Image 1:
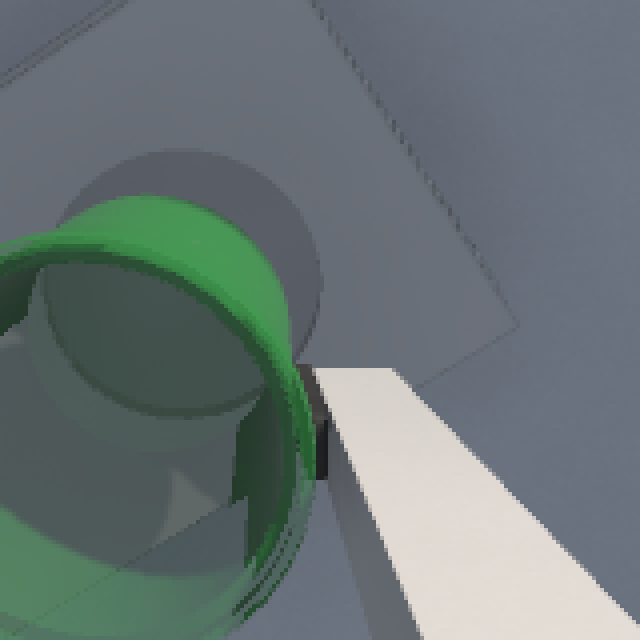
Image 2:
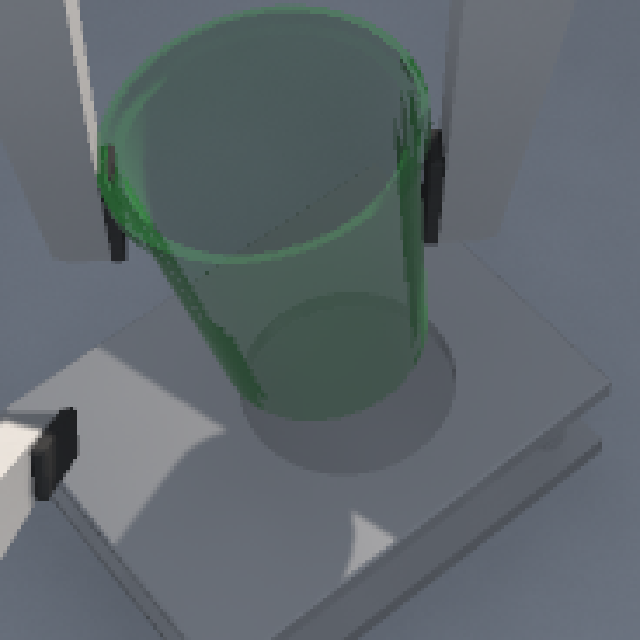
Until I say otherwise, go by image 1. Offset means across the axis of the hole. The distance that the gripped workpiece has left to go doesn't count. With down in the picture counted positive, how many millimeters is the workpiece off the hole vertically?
1 mm
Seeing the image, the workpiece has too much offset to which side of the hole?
The left
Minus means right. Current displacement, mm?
2 mm
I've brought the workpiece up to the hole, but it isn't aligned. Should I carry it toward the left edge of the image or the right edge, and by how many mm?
The right edge, 2 mm
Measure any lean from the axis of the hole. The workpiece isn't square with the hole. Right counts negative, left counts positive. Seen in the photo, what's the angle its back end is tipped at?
6°
